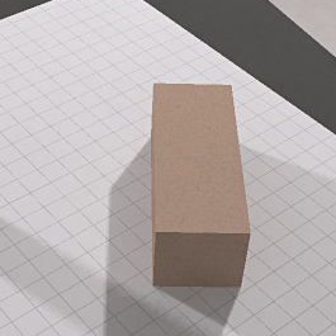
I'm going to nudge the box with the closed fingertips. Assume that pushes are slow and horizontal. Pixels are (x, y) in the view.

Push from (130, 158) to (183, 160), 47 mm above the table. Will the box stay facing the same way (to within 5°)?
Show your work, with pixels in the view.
In the view, it goes mostly right.
The center of mass is at (194, 179). Projected to the push's height, it's at (196, 161).
The push's line passes through the center of mass.
Pushing right, through the center of mass, slides it with almost no turn.
Answer: Yes
